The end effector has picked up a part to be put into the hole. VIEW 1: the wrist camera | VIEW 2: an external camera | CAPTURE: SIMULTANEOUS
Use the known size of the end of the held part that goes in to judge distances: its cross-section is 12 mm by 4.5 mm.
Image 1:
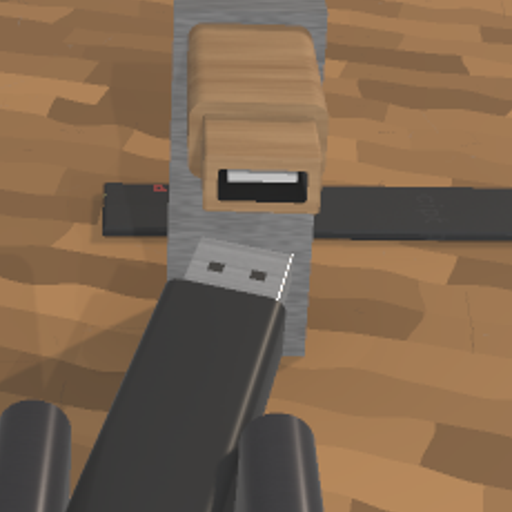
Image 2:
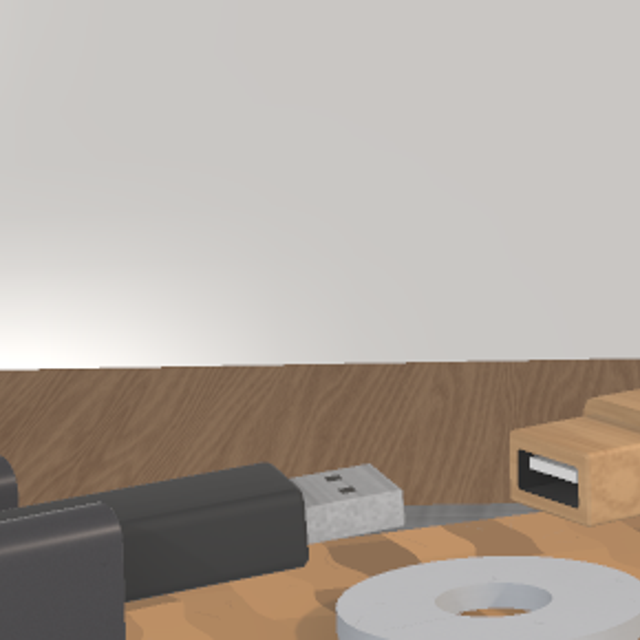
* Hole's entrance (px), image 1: [262, 186]
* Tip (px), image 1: [246, 259]
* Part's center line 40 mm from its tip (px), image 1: [162, 484]
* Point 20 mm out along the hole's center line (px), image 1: [270, 265]
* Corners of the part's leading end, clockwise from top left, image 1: [200, 235], [294, 254], [291, 283], [199, 264]
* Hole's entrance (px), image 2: [547, 478]
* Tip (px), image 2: [388, 493]
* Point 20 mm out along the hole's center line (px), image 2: [407, 507]
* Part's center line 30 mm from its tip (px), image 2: [136, 542]
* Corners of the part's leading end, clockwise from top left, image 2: [370, 462], [403, 488], [406, 526], [373, 498]
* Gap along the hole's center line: 20.6 mm
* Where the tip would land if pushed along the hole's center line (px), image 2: [531, 464]
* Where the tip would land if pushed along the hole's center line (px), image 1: [239, 178]
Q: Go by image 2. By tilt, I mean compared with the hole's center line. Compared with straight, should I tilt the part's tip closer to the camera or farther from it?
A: Farther from the camera.
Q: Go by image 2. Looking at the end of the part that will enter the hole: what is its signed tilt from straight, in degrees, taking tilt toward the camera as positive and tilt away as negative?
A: 15.2°
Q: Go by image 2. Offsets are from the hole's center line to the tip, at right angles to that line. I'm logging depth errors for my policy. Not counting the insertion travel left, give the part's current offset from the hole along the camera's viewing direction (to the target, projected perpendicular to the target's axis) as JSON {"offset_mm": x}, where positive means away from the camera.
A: {"offset_mm": 2.8}
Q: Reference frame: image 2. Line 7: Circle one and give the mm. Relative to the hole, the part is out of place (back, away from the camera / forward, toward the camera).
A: Back, away from the camera, 2.8 mm
